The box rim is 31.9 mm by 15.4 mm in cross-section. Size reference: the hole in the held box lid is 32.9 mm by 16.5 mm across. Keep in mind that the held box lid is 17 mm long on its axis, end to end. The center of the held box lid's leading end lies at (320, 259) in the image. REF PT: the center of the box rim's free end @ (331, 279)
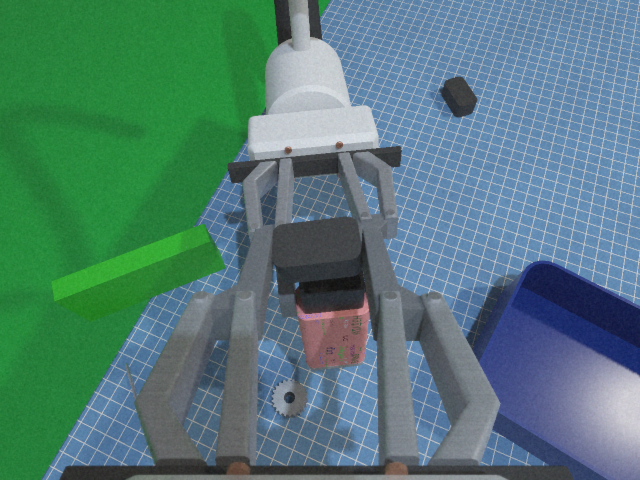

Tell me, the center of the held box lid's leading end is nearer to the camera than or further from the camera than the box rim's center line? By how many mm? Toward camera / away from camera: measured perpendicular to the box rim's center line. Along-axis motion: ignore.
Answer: further, 0.2 mm
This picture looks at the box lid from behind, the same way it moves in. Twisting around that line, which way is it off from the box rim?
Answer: Clockwise.
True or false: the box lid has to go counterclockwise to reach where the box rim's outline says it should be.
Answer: True.
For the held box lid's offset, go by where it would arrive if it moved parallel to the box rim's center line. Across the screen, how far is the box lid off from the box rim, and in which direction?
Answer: 4.6 mm to the left
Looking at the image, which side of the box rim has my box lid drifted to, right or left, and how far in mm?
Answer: Left, 4.6 mm
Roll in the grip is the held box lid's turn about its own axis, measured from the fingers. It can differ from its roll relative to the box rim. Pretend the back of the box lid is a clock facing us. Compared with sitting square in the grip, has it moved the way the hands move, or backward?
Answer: It has moved backward, 3.9°.
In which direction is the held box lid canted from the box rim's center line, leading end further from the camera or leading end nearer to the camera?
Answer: further
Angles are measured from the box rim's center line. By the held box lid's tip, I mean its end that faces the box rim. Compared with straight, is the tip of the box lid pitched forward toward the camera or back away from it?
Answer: The tip is pitched back away from the camera.
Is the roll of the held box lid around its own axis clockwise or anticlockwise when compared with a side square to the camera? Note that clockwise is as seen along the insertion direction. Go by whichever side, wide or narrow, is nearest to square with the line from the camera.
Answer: clockwise
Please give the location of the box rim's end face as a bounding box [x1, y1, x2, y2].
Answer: [297, 262, 365, 296]
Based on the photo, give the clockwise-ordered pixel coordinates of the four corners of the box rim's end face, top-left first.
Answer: (297, 268), (361, 262), (365, 289), (299, 296)
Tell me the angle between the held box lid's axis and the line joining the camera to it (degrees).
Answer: 27.6°
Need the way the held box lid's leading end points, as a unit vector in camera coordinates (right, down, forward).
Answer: [0.12, 0.48, 0.87]
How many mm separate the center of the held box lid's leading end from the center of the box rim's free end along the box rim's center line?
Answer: 18.3 mm
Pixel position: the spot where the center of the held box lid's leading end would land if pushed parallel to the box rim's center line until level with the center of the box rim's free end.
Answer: (321, 279)
